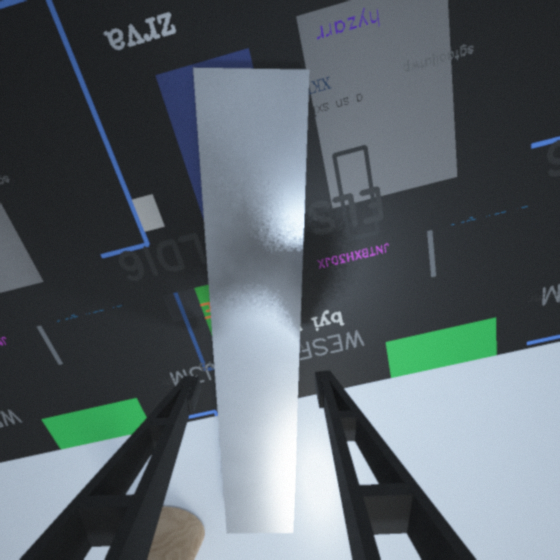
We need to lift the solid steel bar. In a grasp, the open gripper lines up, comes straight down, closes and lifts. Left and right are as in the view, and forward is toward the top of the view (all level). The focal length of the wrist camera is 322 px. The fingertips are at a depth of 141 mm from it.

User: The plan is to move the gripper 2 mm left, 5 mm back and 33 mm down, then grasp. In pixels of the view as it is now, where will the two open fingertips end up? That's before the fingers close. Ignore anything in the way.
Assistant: (210, 350) and (303, 347)

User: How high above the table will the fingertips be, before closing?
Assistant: 5 mm

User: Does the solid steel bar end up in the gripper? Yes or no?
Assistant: Yes
